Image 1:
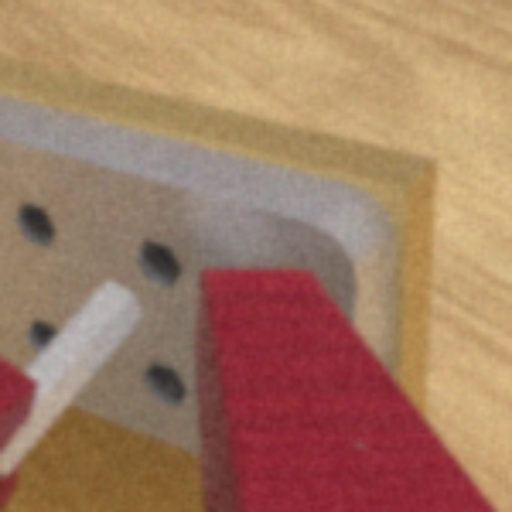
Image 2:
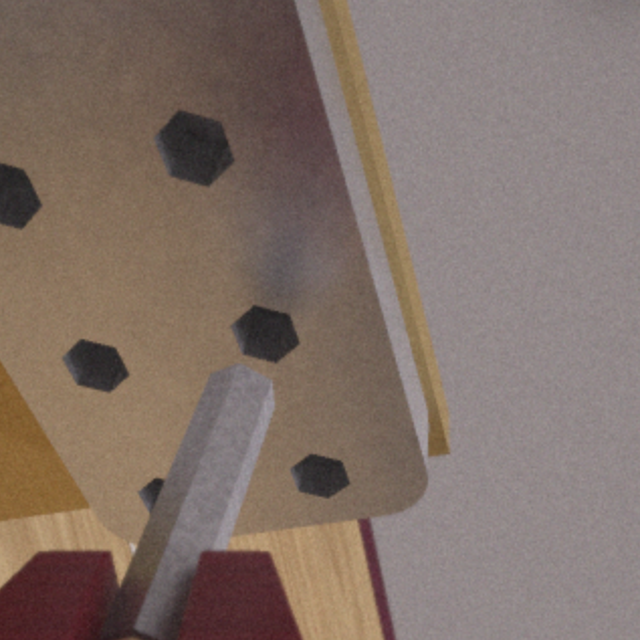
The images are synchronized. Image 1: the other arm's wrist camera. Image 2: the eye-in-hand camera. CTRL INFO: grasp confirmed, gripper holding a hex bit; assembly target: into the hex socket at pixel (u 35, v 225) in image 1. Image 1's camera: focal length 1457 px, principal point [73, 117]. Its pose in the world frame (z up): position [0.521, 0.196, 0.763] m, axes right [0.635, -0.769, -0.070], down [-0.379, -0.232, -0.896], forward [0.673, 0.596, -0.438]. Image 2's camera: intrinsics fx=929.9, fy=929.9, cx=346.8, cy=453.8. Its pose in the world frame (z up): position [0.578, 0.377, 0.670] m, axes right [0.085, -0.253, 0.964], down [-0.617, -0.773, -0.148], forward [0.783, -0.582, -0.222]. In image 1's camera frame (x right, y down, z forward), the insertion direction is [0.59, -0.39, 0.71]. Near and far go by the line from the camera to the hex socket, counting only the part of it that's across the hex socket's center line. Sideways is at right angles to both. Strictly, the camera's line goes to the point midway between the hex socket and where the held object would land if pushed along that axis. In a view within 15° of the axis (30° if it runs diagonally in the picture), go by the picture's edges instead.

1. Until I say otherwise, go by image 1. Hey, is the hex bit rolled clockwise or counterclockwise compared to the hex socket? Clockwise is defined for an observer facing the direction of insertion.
Clockwise
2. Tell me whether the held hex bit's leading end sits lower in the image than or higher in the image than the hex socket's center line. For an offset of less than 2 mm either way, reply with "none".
Lower
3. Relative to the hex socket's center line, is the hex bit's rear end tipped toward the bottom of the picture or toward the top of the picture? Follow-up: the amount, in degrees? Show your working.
Tip at [120, 301]
20 mm back along its center line: [51, 381]
If it were straight, that would be at [45, 366]
The difference has a component of 15.4 px toward the bottom of the picture
At about 6.76 px/mm, that's 15.4 / 6.76 = 2.3 mm
Its rear end leans asin(2.3 / 20) = 7° that way, so its tip points toward the top of the picture
Answer: Down, 7°
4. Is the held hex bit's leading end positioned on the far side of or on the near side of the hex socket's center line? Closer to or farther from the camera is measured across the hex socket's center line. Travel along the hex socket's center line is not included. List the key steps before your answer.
Image 1: tip at [120, 301], hex socket at [35, 225]
Image 2: tip at [243, 387], hex socket at [194, 149]
Let g be the gap along the axis, d the offset away from image 1's camera, and s the offset downward in image 1
s ≈ 18.7 mm
In image 1 it looks -3.8 mm out along the axis: 0.75 g + 0.66 d - 0.03 s = -3.8
In image 2 it looks 16.7 mm across the axis (right is positive): -1.0 d - 0.03 s = 16.7
Solving: g = 10.9 mm, d = -17.3 mm
Answer: Near side
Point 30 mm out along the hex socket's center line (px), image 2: [128, 293]
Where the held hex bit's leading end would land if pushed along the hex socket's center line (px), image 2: [256, 336]
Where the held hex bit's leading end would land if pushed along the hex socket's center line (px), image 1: [158, 269]
